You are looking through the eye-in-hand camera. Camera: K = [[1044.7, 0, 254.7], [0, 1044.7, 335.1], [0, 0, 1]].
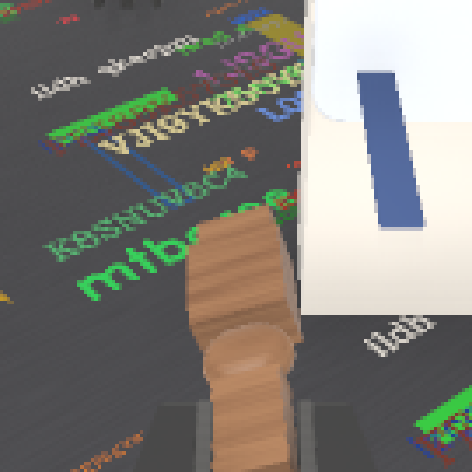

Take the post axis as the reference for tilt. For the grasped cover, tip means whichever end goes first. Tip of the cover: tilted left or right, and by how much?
Left by 3°
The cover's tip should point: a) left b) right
b
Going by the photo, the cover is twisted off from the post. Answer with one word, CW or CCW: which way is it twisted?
CCW
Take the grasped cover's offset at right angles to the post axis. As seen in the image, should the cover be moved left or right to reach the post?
Right
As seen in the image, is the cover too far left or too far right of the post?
Too far left
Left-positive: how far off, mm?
30.9 mm
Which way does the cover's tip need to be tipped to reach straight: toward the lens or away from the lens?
Away from the lens, by 3°.
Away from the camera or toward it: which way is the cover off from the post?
toward
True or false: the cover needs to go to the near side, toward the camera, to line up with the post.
False
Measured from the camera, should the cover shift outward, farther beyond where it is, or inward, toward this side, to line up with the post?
Outward
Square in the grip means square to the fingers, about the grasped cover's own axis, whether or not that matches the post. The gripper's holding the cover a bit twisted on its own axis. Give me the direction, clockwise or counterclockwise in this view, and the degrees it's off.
Counterclockwise, 17°
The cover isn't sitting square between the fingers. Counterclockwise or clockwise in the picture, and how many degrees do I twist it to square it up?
Clockwise, 17°
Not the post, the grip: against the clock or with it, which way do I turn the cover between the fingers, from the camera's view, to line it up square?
with
